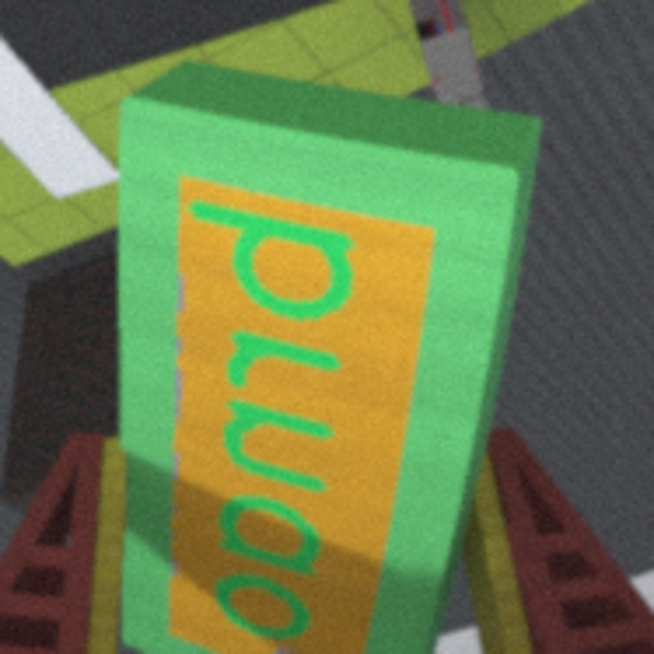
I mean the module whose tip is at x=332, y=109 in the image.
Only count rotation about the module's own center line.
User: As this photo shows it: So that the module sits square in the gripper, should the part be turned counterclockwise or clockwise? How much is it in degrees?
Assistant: Counterclockwise, 27 degrees
